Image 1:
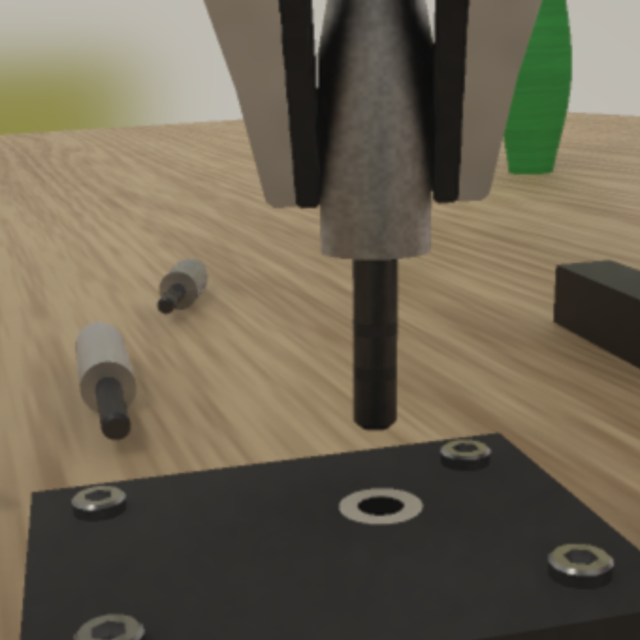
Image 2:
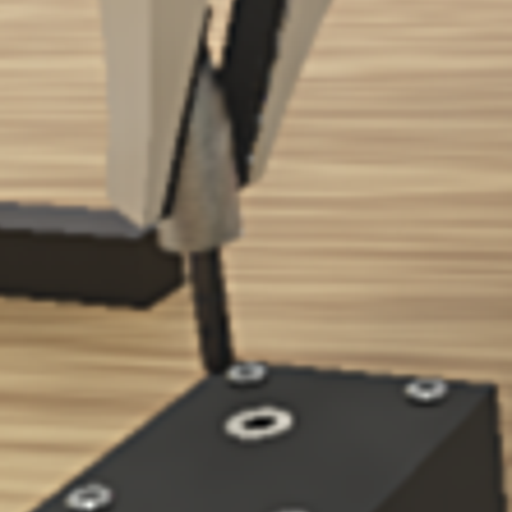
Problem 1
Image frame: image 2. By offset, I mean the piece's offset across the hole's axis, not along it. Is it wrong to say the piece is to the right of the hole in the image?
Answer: Yes
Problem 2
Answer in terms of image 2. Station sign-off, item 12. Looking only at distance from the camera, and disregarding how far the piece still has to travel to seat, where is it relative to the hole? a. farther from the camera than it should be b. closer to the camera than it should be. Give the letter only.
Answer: a
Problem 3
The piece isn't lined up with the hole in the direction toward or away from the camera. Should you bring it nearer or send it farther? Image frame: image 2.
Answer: Nearer
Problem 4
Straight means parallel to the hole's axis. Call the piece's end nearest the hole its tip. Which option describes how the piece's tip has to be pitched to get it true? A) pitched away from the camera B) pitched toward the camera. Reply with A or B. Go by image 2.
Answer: A
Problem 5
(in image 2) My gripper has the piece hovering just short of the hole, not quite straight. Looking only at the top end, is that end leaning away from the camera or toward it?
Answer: Away from the camera.
